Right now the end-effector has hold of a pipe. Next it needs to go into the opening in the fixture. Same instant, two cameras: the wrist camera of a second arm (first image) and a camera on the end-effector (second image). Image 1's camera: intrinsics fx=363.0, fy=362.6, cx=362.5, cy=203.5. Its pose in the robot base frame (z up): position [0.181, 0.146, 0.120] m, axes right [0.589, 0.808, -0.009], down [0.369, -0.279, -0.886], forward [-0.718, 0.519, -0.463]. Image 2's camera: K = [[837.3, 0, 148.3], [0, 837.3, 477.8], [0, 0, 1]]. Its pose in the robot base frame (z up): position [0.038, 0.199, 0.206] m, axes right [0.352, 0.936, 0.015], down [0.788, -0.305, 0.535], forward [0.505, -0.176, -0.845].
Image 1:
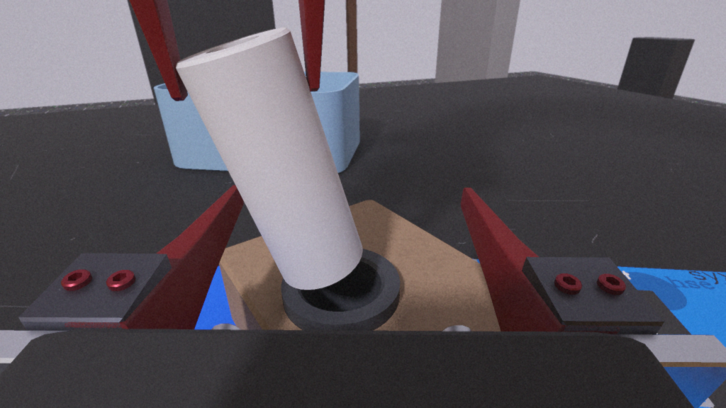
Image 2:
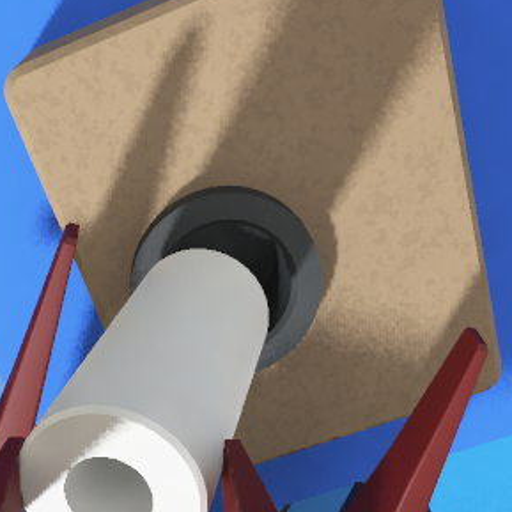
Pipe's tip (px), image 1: x=322, y=258
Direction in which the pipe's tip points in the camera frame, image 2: [0.24, -0.53, 0.81]
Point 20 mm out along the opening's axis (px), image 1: x=338, y=228
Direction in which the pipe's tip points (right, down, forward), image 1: [0.25, 0.82, 0.52]
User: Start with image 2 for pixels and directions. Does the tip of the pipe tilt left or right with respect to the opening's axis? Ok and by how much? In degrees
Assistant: 15° right
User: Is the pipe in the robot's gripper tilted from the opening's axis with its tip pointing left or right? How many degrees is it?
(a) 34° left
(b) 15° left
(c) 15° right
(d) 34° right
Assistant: c
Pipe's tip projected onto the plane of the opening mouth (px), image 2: x=197, y=296
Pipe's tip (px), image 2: x=201, y=315
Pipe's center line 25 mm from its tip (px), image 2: x=172, y=371
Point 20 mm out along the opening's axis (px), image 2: x=236, y=329
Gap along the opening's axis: 10.8 mm
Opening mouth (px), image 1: x=341, y=279
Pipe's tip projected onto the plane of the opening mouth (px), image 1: x=324, y=285
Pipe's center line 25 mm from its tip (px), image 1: x=294, y=190
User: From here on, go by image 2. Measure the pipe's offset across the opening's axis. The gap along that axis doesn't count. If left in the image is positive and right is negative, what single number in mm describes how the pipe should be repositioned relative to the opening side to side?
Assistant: -5.9 mm
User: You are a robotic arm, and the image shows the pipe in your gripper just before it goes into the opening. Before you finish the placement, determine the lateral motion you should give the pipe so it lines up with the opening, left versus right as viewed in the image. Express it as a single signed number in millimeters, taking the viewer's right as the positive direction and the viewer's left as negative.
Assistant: +5.9 mm
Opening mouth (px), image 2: x=226, y=291
